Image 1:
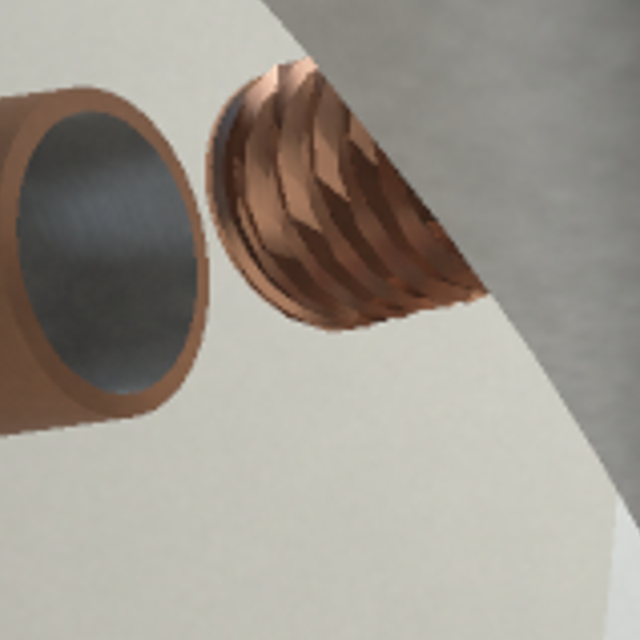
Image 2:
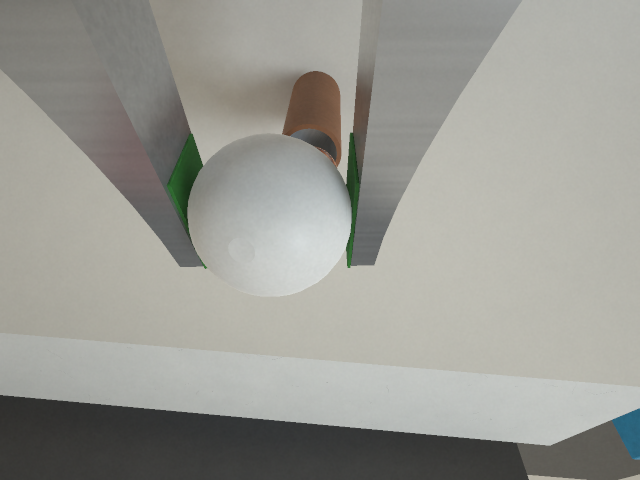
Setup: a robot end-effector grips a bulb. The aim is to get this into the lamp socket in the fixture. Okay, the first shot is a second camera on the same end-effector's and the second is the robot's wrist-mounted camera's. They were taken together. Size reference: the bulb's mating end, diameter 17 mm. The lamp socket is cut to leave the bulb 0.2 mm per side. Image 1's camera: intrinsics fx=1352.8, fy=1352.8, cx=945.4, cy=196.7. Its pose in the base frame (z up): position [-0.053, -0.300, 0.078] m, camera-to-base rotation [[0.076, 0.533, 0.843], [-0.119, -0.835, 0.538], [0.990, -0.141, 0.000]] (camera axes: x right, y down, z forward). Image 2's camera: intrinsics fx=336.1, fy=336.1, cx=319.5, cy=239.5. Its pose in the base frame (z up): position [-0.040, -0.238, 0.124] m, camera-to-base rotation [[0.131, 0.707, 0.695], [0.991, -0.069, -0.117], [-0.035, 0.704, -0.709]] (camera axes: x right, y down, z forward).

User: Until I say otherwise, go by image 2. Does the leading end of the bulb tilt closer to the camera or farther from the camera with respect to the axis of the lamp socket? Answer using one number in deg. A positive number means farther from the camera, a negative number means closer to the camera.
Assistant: +19
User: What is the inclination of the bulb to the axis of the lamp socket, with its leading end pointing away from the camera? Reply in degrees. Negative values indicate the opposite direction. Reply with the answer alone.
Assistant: +19
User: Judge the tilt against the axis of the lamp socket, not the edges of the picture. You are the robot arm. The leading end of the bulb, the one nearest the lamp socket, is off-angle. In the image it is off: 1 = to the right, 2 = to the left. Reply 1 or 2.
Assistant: 1
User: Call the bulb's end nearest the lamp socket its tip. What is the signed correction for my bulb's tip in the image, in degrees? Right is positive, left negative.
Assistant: -11°
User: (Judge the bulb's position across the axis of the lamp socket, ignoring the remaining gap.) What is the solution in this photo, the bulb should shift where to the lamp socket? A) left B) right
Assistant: A
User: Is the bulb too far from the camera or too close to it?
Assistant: Too close to the camera, by 1.0 mm.
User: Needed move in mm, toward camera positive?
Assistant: -1.0 mm
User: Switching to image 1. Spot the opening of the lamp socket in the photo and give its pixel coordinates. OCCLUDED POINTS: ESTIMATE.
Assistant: (116, 251)
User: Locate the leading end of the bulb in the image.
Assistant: (318, 200)
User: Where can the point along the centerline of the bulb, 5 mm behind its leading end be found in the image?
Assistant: (379, 181)
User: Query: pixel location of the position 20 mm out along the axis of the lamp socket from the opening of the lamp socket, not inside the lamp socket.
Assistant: (439, 205)
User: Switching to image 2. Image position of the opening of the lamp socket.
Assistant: (310, 153)
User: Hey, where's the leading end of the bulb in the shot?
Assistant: (311, 173)
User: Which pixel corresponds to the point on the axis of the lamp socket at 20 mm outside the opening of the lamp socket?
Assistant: (306, 190)
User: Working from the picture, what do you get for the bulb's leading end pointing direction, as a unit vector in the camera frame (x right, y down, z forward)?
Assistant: [0.19, -0.41, 0.89]
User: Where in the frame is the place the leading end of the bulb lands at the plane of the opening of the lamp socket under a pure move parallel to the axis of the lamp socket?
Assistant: (313, 151)
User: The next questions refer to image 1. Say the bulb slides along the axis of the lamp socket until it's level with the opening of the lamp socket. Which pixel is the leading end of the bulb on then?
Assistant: (112, 229)
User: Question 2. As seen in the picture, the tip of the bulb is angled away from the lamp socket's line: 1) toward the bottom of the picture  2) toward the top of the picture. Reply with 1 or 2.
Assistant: 1
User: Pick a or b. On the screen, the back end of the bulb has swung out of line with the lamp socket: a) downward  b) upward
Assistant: b
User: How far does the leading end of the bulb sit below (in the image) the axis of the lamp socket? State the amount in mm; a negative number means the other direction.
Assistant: -1.4
